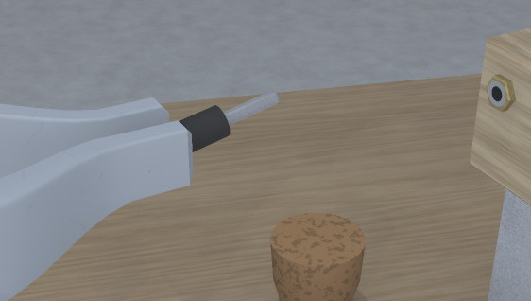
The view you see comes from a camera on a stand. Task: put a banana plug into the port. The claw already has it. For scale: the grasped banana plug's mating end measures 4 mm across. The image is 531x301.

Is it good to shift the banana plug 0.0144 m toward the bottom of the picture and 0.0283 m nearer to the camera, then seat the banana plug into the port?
No. Swing the banana plug's tail end 9.9° toward the top of the picture and 3.0° nearer to the camera, pivoting on its tip. Then make that move, and guide it straight in.
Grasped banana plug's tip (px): [276, 96]
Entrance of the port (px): [496, 93]
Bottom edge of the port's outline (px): [498, 101]
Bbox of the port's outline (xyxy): [491, 86, 502, 101]
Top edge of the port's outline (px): [495, 86]
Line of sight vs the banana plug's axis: 66.6°
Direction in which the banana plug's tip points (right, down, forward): [0.81, -0.42, 0.41]

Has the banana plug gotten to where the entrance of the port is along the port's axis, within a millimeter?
No
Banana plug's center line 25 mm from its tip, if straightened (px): [195, 115]
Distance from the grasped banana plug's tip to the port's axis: 0.0317 m
